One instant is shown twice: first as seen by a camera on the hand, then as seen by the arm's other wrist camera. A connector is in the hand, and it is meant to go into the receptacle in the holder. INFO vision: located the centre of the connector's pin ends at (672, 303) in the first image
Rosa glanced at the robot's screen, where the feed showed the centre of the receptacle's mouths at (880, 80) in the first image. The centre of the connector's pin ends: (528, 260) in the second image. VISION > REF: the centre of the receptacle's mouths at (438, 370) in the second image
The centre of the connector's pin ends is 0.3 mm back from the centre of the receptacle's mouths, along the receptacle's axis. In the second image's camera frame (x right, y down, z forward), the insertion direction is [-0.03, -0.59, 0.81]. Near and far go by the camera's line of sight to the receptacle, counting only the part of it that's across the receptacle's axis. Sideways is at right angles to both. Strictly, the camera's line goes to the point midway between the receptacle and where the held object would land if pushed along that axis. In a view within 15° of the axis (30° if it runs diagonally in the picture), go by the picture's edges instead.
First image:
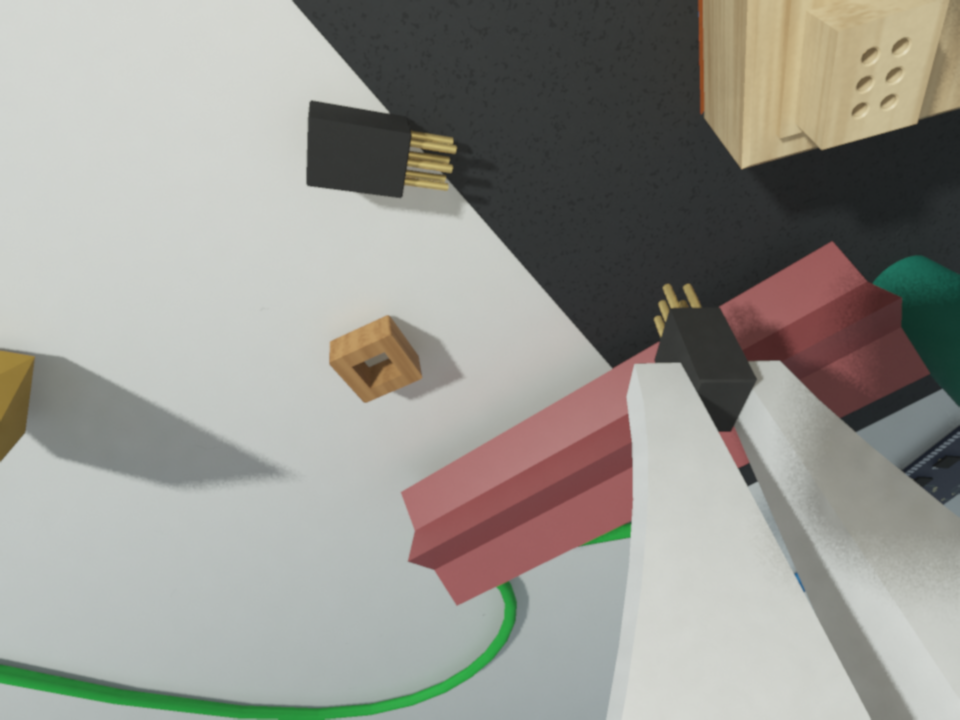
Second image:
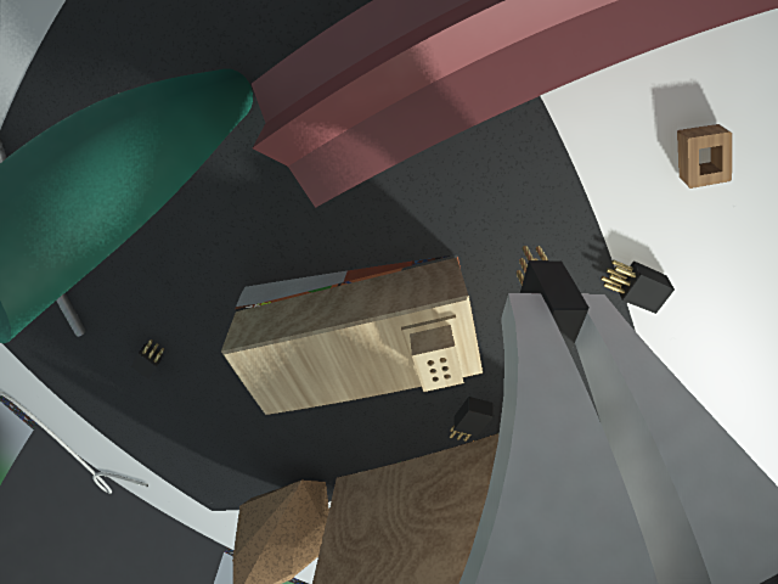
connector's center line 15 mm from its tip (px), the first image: (697, 362)
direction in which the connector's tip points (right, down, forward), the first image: [-0.01, -0.69, 0.72]
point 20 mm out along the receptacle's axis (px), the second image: (447, 426)
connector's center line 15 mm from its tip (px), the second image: (548, 300)
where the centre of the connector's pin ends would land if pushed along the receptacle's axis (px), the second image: (527, 259)
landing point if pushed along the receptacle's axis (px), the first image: (671, 302)
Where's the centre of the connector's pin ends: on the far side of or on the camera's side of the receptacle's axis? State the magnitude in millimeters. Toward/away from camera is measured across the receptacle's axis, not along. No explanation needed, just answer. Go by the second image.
27.3 mm to the camera's side
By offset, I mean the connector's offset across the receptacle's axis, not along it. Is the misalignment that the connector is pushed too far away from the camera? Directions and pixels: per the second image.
No
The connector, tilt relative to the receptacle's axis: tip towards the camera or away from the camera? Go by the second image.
towards
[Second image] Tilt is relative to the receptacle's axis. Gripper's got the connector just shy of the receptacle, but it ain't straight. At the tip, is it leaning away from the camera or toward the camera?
Toward
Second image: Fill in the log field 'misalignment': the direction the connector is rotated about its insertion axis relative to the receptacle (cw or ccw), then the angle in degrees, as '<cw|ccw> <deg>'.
cw 17.2
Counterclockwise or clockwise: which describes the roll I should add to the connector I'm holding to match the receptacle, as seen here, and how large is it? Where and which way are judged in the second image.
Counterclockwise, 17.2°.
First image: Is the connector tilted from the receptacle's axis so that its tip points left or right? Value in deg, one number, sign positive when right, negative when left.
-1.0
